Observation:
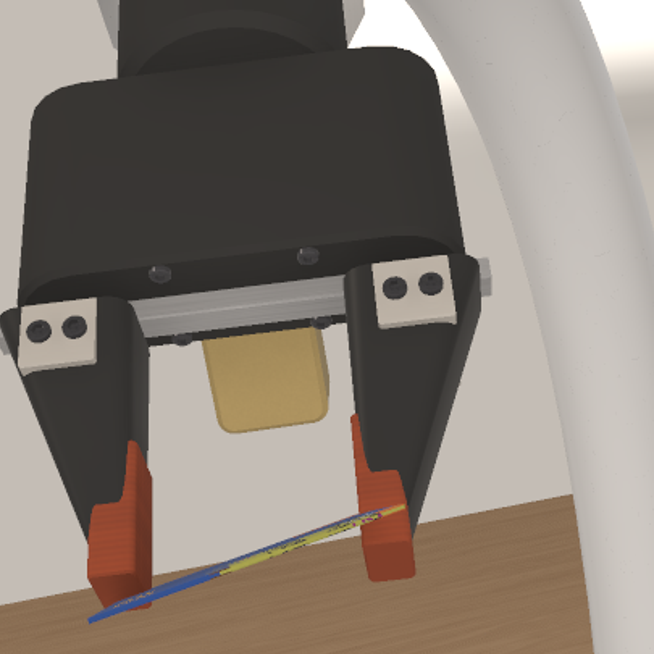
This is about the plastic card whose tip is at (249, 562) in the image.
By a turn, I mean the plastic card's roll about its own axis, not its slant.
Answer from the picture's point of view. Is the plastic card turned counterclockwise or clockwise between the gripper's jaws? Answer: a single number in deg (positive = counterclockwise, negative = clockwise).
+13

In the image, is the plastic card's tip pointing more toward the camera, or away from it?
Toward

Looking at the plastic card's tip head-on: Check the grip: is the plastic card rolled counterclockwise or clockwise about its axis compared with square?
Counterclockwise
